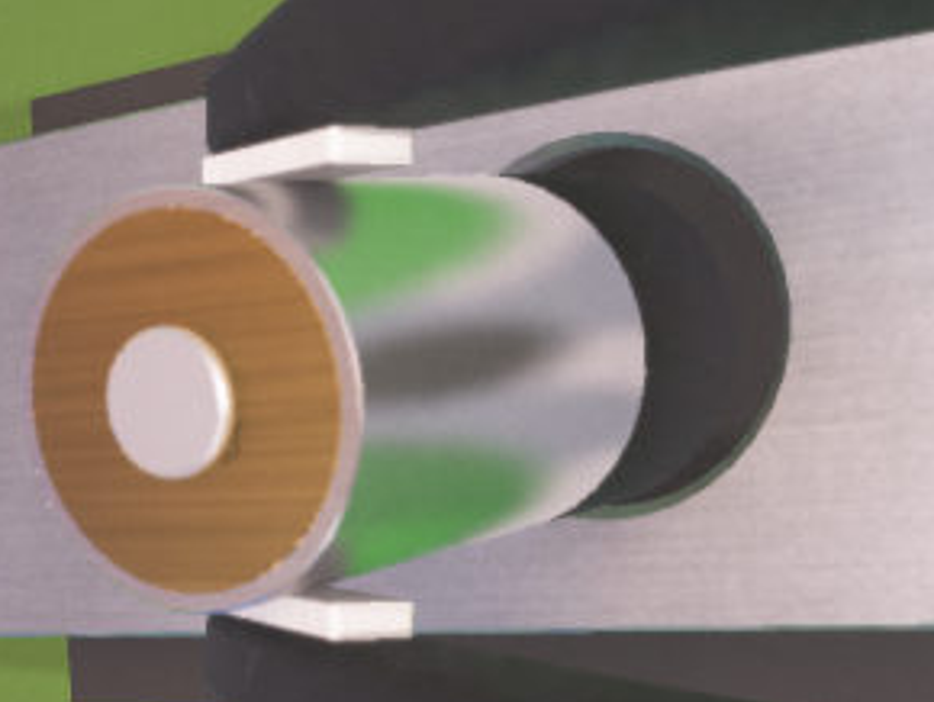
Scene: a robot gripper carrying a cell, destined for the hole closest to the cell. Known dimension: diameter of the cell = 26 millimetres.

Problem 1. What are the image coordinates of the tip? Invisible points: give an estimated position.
(574, 338)
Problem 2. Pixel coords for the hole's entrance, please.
(596, 326)
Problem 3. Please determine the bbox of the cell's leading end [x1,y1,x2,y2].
[428, 171, 738, 503]
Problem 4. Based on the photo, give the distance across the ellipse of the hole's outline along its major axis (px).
361 px
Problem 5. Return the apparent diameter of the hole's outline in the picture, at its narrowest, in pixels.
338 px
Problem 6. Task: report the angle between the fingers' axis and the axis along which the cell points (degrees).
62.4 degrees
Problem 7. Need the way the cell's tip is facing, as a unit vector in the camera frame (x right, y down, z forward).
[0.69, -0.09, 0.72]
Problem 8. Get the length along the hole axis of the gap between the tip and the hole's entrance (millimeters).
3.0 mm
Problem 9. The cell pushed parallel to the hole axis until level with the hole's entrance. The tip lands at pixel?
(592, 339)
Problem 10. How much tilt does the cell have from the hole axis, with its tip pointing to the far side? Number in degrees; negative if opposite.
-1.1
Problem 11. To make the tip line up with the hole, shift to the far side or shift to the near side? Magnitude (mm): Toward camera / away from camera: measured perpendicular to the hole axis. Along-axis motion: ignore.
near side, 0.2 mm
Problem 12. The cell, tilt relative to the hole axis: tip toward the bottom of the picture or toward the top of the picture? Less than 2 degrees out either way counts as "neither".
up
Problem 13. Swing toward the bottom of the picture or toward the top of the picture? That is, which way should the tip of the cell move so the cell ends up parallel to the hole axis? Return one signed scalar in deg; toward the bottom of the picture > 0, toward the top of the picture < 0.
5.3
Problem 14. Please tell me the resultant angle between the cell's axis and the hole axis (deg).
5.4 degrees
